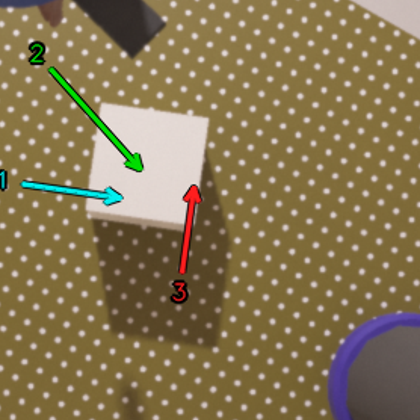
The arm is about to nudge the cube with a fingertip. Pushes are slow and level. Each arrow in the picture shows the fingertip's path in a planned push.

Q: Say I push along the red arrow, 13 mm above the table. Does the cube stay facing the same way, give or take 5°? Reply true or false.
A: false
